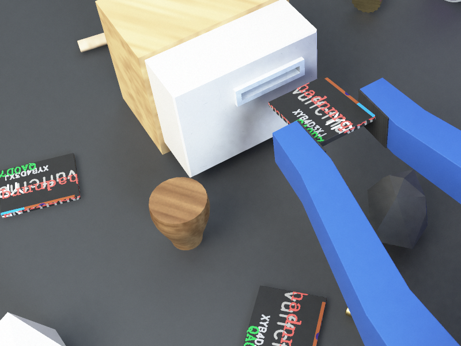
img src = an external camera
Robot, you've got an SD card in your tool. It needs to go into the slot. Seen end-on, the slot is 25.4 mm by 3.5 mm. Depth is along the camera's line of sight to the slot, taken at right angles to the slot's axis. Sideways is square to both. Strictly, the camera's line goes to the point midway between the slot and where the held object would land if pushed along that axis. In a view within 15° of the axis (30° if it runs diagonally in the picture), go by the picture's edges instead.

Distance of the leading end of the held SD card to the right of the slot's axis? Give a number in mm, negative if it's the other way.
5.0

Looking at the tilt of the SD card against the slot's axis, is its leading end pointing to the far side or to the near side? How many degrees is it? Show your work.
Leading end at (296, 90)
30 mm back along its center line: (342, 129)
If it were straight, that would be at (344, 141)
The difference has a component of 8.4 px to the near side
At about 1.62 px/mm, that's 8.4 / 1.62 = 5.2 mm
Its tail end leans asin(5.2 / 30) = 10° that way, so its leading end points to the far side
=> 10 degrees to the far side

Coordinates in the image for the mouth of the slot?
(271, 83)

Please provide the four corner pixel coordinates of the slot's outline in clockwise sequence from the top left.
(241, 93), (299, 65), (299, 72), (242, 100)

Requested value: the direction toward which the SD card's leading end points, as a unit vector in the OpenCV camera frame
[-0.45, -0.52, 0.73]

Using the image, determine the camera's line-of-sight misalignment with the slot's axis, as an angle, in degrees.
50

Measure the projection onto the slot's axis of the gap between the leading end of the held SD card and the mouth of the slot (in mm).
10.7

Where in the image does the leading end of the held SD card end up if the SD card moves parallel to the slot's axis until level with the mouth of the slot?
(281, 74)
